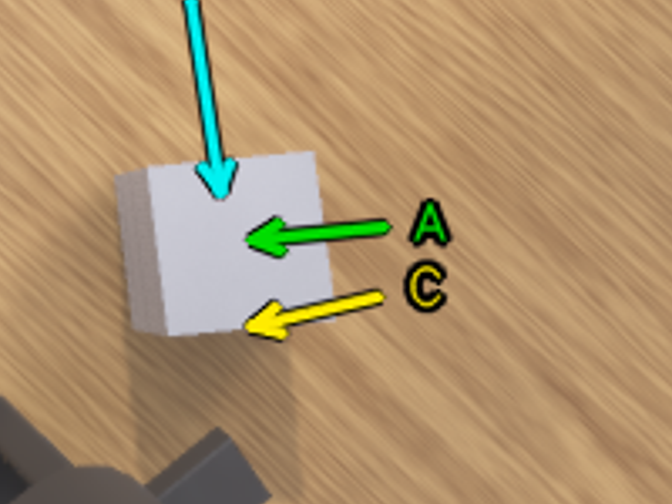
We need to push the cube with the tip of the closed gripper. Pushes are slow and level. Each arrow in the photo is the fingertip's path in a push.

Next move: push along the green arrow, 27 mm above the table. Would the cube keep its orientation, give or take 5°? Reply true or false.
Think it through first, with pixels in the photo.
The push goes from (384, 227) to (253, 240).
In the photo, it goes mostly left.
The center of mass is at (219, 243). Projected to the push's height, it's at (228, 243).
The push's line passes through the center of mass.
Pushing left, through the center of mass, slides it with almost no turn.
Answer: true
